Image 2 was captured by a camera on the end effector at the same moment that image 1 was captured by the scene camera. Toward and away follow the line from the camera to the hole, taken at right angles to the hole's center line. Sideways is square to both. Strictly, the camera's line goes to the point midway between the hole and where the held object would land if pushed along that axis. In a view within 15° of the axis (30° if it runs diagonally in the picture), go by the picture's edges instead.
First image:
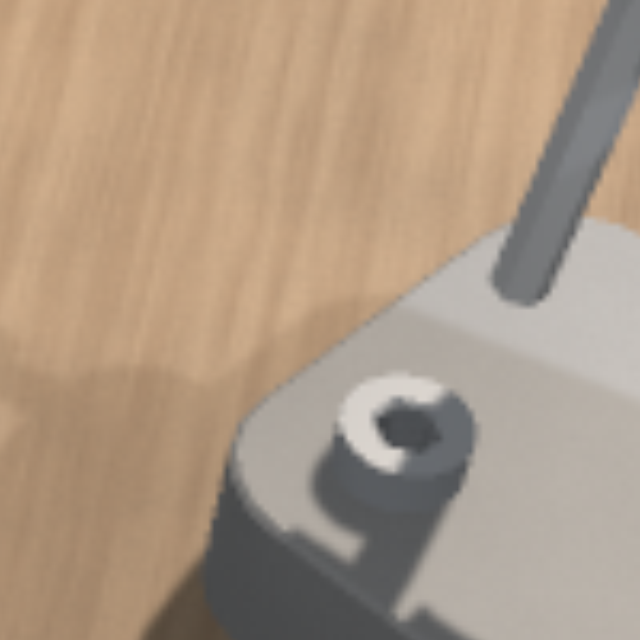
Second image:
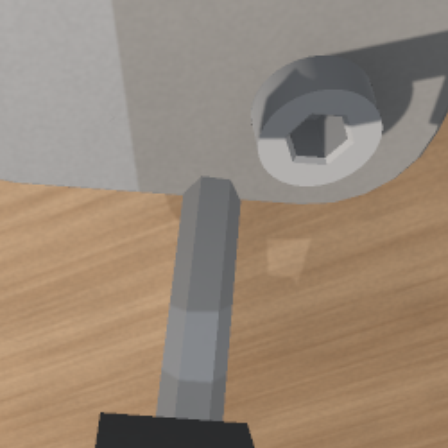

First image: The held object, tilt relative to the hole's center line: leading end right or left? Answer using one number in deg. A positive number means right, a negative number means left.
-5

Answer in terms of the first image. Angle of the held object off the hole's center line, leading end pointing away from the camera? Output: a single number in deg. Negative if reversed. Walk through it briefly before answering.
If it were straight, the held object would be seen about 45° from end-on
It's seen about 54° from end-on
Its back end leans 54 - 45 = 9° away from the camera, so its leading end points toward the camera
Answer: -9

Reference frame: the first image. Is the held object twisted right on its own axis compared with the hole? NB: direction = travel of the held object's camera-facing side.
Yes

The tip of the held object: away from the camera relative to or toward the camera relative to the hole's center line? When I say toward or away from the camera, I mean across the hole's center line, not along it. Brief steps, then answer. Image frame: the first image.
The first image: leading end at (517, 290), hole at (408, 425)
The second image: leading end at (212, 195), hole at (319, 139)
Let g be the gap along the axis, d the offset away from the first image's camera, and s the offset to the right in the first image
s ≈ 6.1 mm
In the first image it looks 15.0 mm out along the axis: 0.67 g + 0.74 d - 0.01 s = 15.0
In the second image it looks -11.2 mm across the axis (right is positive): -1.0 d + 0.01 s = -11.2
Solving: g = 10.0 mm, d = 11.3 mm
Answer: Away

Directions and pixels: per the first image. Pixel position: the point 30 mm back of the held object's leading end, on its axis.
(625, 39)

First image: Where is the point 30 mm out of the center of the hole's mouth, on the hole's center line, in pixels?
(470, 209)

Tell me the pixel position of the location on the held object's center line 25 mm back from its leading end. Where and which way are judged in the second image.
(193, 381)

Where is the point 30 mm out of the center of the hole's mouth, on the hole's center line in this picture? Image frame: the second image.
(373, 355)

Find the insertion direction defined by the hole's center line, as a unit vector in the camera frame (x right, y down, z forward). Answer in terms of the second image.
[-0.01, -0.80, 0.60]

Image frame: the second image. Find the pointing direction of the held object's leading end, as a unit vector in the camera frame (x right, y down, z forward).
[0.17, -0.78, 0.60]

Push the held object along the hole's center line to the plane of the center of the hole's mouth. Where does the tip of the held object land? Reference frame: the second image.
(201, 129)

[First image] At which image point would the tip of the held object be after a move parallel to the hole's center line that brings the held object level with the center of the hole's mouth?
(495, 360)

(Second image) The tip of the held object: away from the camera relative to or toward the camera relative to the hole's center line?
Toward

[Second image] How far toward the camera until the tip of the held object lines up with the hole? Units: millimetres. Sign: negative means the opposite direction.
-5.4

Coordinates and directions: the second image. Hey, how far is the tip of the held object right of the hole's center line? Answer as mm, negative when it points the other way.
-11.6

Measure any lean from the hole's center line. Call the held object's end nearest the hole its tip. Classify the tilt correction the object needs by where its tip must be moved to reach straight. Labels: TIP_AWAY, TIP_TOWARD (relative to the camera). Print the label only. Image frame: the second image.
TIP_TOWARD

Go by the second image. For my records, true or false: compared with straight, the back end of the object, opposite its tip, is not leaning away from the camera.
True
